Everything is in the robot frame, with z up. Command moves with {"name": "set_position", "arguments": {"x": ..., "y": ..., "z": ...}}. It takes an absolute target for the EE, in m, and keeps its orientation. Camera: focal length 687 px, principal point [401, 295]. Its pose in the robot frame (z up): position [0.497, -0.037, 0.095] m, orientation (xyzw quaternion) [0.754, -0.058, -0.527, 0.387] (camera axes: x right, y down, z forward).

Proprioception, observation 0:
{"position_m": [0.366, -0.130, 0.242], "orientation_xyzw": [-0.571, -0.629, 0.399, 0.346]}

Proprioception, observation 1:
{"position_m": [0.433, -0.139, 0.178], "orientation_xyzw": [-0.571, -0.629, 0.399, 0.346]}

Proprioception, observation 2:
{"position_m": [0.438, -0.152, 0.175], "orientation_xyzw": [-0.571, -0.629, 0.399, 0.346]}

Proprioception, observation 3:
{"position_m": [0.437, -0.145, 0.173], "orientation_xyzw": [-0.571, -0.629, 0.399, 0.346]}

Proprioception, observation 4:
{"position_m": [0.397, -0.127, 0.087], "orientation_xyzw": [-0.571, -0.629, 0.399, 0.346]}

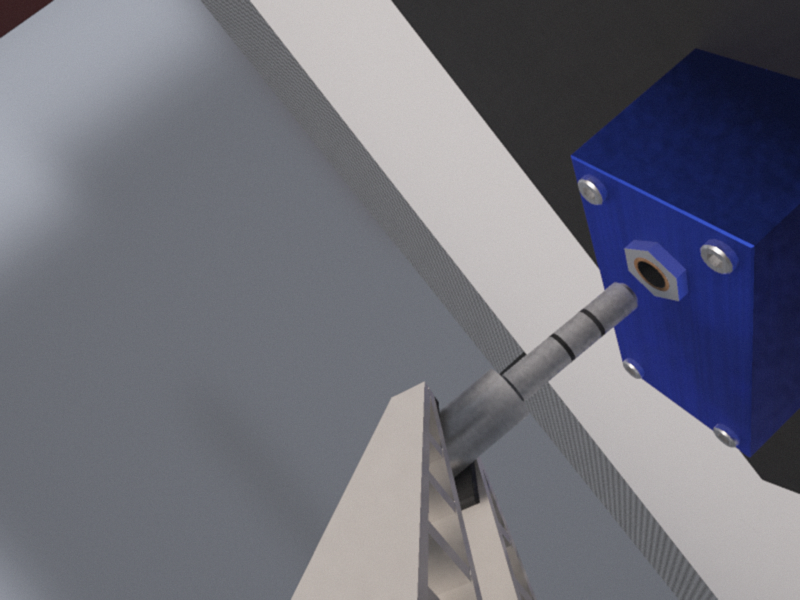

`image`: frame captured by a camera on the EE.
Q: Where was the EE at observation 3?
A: [0.437, -0.145, 0.173]
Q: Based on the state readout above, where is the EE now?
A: [0.397, -0.127, 0.087]
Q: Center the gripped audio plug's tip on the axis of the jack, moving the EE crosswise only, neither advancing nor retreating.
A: {"name": "set_position", "arguments": {"x": 0.398, "y": -0.127, "z": 0.087}}
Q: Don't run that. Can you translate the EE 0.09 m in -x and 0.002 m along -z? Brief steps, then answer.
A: Now at [0.397, -0.127, 0.087]
Move by [-0.090, 0.000, -0.002]
x: 0.397 - 0.090 = 0.307
y: -0.127 + 0.000 = -0.127
z: 0.087 - 0.002 = 0.085
Final answer: {"name": "set_position", "arguments": {"x": 0.307, "y": -0.127, "z": 0.085}}
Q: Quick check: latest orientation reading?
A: [-0.571, -0.629, 0.399, 0.346]
